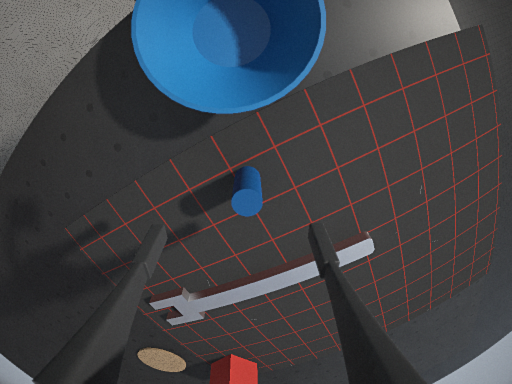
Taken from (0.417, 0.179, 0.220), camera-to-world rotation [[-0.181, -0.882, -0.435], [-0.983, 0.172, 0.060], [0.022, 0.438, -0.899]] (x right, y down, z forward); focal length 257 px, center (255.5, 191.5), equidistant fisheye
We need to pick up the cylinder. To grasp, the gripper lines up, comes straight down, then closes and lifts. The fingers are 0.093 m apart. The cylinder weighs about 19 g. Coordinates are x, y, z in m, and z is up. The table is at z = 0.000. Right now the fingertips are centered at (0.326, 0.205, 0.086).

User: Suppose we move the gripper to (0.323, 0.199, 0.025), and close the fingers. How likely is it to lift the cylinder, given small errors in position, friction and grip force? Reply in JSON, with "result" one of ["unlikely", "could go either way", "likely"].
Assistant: {"result": "likely"}

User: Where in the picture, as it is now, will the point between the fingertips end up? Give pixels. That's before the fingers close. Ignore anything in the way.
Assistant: (247, 191)

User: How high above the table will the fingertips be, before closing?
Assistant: 0.025 m
